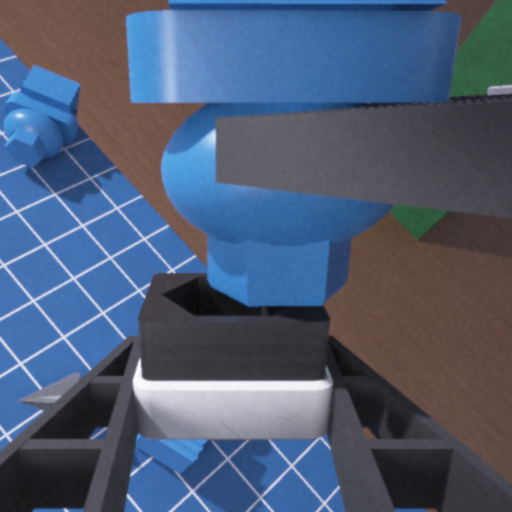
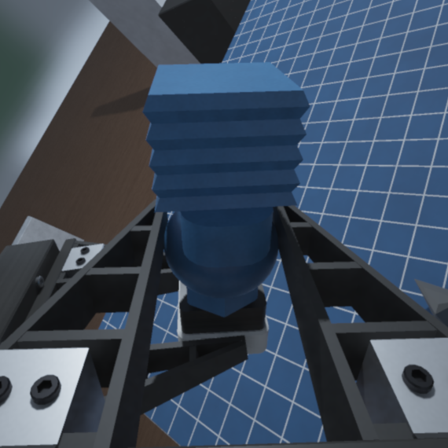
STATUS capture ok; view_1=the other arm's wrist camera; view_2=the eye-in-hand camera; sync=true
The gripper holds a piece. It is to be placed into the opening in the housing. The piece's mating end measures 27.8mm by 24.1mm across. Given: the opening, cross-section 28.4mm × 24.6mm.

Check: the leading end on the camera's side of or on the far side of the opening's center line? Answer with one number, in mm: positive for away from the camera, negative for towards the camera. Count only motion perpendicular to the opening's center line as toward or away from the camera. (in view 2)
-9.1
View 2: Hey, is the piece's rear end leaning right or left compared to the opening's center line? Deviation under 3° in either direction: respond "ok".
ok
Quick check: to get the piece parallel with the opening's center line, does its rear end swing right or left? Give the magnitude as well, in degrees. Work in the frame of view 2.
0°
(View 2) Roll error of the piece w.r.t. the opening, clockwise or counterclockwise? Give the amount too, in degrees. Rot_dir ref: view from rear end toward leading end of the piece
counterclockwise, 1°
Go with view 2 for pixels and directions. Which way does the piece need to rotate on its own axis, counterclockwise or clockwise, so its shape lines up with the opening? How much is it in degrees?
clockwise, 1°
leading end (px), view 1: [277, 286]
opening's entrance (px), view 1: [232, 294]
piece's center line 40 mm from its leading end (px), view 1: [288, 60]
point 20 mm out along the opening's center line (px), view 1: [233, 192]
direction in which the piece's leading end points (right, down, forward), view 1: [0.00, 0.92, 0.40]
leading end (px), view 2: [220, 288]
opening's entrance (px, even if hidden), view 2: [220, 275]
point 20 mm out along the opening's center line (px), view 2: [219, 233]
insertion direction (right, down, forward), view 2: [0.01, 0.85, 0.53]
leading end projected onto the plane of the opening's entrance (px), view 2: [220, 292]
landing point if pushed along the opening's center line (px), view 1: [277, 294]
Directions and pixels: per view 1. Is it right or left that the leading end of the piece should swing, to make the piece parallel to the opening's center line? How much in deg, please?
0°
